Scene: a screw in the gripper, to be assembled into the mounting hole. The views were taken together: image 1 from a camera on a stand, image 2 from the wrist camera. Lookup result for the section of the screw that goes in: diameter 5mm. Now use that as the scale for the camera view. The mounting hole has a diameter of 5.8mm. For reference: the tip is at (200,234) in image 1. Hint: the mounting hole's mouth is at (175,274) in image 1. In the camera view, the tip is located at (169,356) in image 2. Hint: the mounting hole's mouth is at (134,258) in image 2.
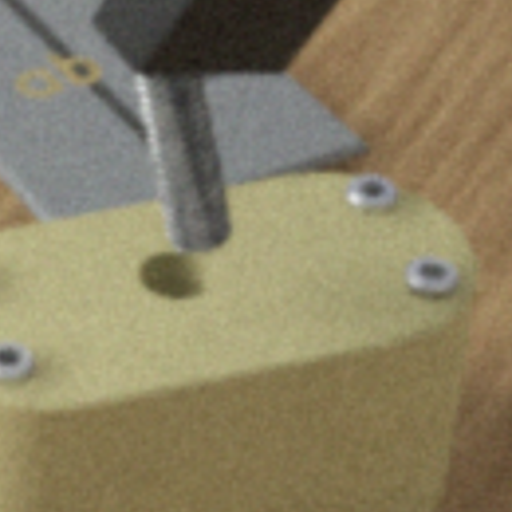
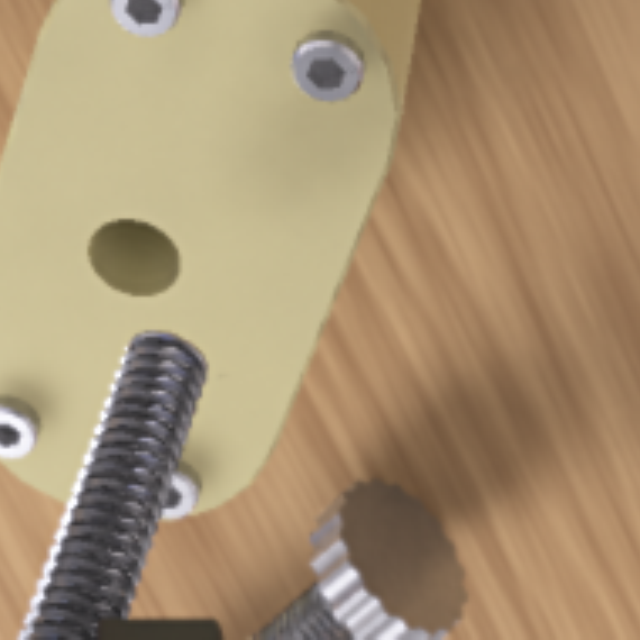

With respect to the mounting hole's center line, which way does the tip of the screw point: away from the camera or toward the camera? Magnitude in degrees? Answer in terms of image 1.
Away, 3°

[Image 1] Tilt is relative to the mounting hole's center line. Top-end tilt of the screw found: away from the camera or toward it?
The top end is tilted 3° toward the camera.

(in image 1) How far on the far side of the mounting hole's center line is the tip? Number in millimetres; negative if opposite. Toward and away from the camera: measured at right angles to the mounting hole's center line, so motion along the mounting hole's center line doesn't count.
-3.3

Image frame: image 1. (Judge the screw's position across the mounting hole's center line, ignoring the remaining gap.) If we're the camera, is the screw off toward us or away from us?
toward us

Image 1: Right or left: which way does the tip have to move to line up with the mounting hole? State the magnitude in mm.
Left, 1.7 mm

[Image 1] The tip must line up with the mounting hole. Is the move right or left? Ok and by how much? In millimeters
Left, 1.7 mm
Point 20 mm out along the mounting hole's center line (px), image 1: (192,65)
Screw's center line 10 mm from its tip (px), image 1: (180,133)
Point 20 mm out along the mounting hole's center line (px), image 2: (51,510)
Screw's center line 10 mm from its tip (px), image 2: (115,508)
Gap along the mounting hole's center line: 6.8 mm
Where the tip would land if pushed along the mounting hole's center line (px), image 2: (191,277)
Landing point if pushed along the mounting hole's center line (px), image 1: (194,303)

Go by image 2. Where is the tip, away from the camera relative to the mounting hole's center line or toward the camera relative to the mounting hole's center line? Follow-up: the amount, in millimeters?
0.0 mm

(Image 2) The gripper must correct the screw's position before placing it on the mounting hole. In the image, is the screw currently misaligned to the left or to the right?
To the right

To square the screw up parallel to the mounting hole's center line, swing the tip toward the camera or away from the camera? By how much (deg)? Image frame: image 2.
Away, 12°
